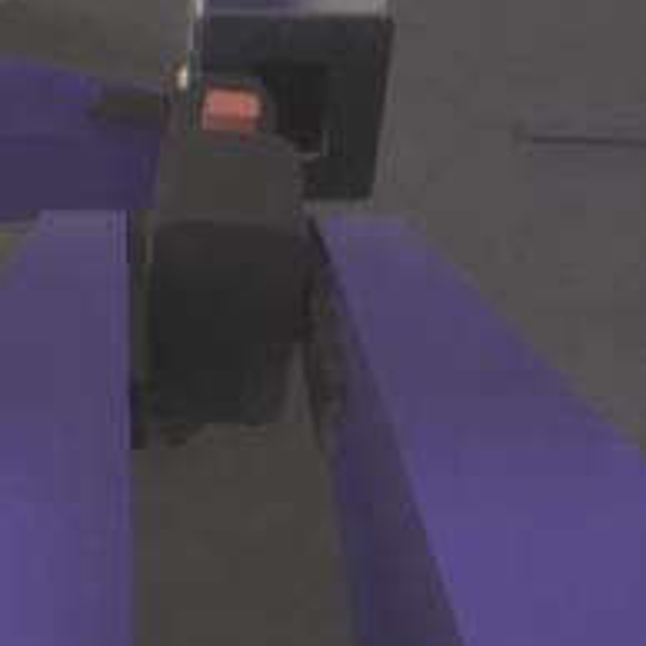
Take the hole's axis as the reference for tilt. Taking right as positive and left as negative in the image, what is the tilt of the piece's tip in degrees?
2°
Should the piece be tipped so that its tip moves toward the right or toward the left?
Its tip should move toward the left.
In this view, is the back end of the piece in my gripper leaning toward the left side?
Yes
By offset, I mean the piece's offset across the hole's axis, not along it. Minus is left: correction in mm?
6.5 mm
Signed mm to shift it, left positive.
-6.5 mm
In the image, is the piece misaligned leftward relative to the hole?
Yes
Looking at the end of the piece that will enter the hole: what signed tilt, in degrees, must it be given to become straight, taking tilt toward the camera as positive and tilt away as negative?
2°
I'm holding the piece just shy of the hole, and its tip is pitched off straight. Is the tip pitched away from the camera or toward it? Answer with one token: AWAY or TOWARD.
AWAY
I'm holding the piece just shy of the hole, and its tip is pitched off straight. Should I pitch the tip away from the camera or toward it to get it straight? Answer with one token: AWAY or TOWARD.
TOWARD
